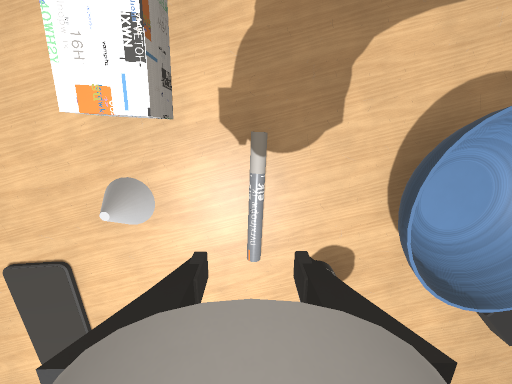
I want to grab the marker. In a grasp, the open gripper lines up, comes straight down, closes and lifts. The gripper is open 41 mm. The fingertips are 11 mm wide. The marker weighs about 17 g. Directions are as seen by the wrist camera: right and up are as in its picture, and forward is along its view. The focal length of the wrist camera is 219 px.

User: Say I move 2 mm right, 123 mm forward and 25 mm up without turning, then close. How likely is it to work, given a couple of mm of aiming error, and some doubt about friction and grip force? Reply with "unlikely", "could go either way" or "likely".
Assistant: could go either way

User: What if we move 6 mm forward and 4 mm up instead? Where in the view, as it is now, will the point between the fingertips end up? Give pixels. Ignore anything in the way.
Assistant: [251, 252]

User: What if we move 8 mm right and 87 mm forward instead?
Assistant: [262, 231]
